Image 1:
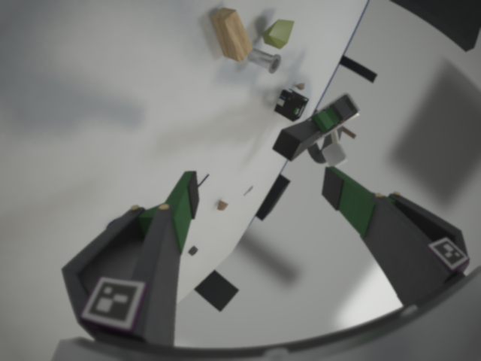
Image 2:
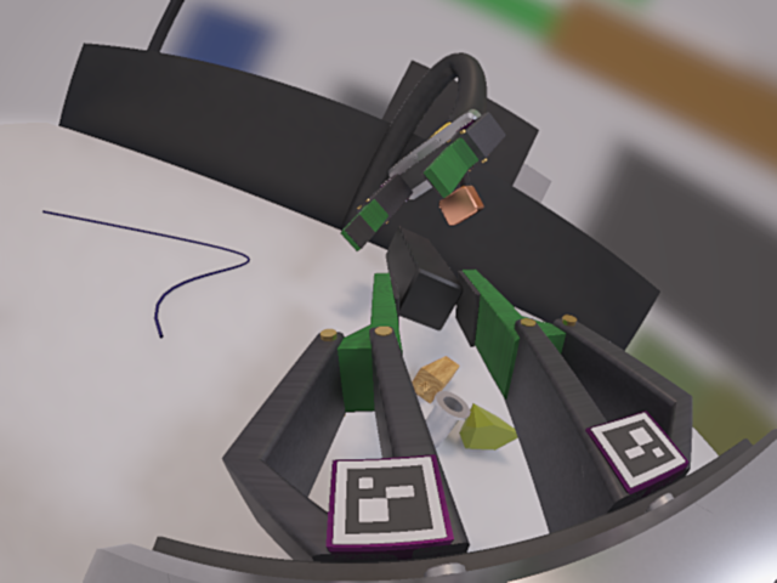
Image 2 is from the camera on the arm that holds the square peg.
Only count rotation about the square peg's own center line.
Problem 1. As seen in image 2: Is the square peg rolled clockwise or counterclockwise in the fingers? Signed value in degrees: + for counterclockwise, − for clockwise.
-25
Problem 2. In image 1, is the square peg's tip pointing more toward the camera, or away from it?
Toward
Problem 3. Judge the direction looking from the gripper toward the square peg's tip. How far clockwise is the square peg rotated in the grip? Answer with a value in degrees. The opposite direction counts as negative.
25
